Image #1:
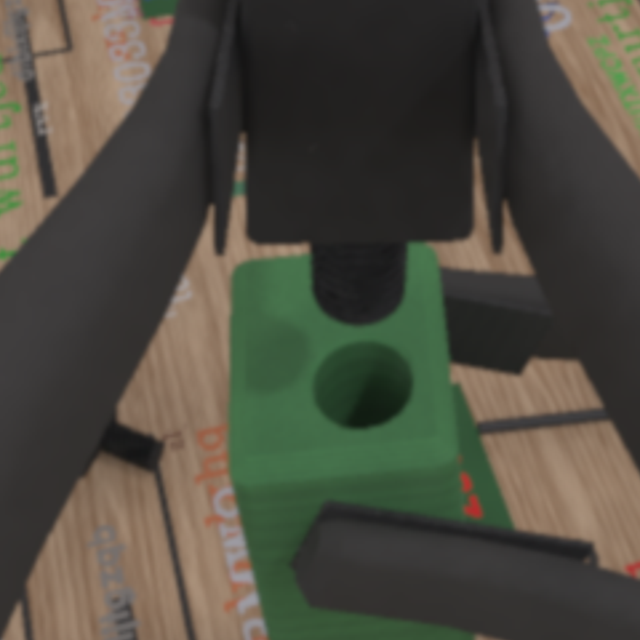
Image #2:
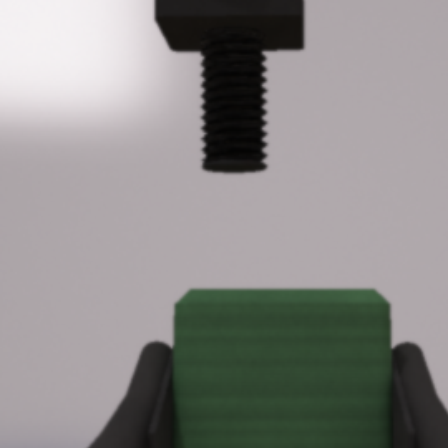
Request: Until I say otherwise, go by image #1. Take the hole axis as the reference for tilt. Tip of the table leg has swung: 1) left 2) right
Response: 1
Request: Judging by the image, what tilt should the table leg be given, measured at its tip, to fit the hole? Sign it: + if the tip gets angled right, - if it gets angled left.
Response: 5°
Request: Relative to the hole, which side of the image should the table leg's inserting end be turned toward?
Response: Right
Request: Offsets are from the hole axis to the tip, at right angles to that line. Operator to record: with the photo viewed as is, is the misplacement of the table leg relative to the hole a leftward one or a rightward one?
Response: Rightward
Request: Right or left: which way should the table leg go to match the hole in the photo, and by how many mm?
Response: Left, 1 mm
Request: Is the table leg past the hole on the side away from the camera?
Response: No
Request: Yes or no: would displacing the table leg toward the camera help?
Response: No
